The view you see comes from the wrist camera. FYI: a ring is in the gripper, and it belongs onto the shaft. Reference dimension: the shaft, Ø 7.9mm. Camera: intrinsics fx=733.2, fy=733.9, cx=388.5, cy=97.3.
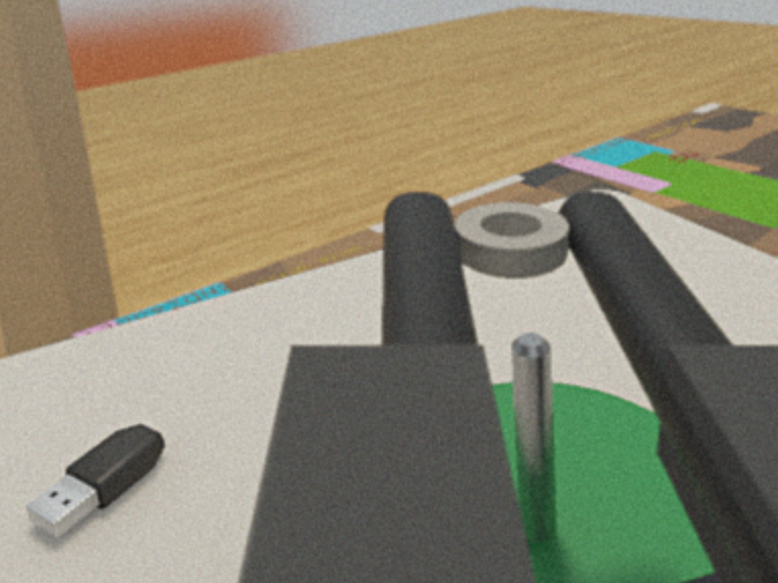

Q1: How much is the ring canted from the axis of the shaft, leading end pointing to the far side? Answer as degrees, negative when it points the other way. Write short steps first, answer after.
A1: Leading end at (511, 253)
10 mm back along its center line: (510, 204)
If it were straight, that would be at (509, 204)
The difference has a component of 0.2 px to the far side
At about 2.09 px/mm, that's 0.2 / 2.09 = 0.1 mm
Its top leans asin(0.1 / 10) = 1° that way, so its leading end points to the near side
Answer: -1
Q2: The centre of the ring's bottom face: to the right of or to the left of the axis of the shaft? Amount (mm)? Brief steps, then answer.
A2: Leading end at (511, 253), shaft at (530, 339)
Gap along the axis ≈ 18.6 mm
Pushed straight on, it lands at (515, 339)
Its miss has a component of 15.7 px left
Scale that way ≈ 5.15 px/mm
Offset = 15.7 / 5.15 = 3.0 mm
Answer: left, 3.0 mm
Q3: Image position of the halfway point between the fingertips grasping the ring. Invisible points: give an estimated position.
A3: (504, 217)
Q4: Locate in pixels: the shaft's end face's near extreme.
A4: (531, 346)
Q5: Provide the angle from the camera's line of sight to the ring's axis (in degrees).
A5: 64 degrees
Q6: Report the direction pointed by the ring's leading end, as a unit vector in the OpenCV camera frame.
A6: [0.04, 0.97, 0.24]
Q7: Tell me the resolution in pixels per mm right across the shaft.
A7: 5.2
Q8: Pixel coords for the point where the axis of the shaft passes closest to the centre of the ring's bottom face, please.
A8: (527, 252)
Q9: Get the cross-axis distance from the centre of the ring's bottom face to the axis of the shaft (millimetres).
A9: 3.1 mm
